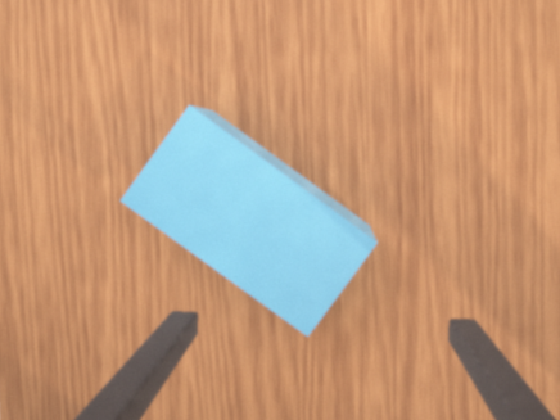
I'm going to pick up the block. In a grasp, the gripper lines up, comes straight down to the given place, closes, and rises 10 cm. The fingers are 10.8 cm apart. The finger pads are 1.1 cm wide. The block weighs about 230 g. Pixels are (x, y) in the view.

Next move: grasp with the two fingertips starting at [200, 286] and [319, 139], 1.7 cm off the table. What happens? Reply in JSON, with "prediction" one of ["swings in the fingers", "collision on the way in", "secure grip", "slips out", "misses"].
{"prediction": "secure grip"}
